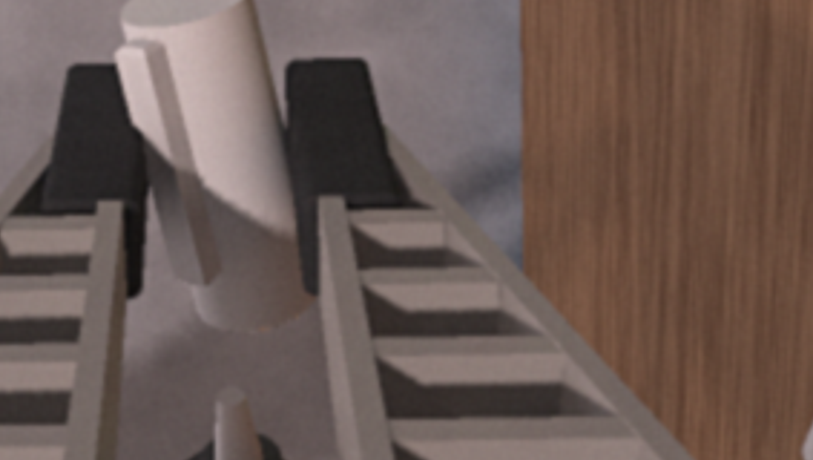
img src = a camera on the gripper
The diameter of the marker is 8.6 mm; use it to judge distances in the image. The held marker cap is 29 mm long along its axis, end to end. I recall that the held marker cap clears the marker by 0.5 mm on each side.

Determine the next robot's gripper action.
Swing the held marker cap's back end 6° right, pivoting on its leading end. Shift the held marker cap 4 mm left and 5 mm to the near side. Then push it straight on.
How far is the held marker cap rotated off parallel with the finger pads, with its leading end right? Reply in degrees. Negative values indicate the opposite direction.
+12
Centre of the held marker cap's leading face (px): (259, 296)
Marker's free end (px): (231, 396)
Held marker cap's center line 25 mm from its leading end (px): (196, 43)
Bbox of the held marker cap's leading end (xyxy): [198, 260, 322, 334]
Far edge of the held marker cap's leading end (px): (255, 263)
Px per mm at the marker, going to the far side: 7.2
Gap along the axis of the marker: 7 mm
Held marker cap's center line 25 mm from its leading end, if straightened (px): (228, 41)
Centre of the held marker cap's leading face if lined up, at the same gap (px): (222, 330)
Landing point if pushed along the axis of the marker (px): (267, 359)
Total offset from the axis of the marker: 6 mm
